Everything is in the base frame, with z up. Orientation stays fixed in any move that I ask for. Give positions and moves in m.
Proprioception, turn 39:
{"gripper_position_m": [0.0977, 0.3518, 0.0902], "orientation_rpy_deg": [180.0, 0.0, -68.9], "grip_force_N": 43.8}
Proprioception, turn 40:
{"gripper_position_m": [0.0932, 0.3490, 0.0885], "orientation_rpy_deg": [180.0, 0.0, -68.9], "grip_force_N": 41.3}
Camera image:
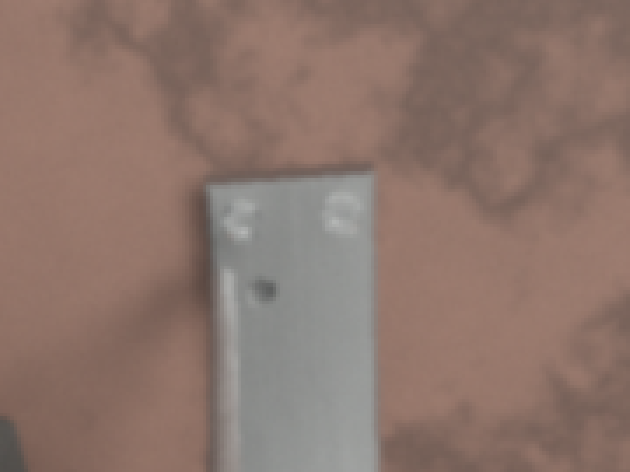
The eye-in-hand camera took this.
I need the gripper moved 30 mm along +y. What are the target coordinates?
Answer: [0.0932, 0.3790, 0.0885]

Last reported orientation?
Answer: [180.0, 0.0, -68.9]

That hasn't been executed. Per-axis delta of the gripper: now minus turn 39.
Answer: [-0.0045, -0.0028, -0.0017]
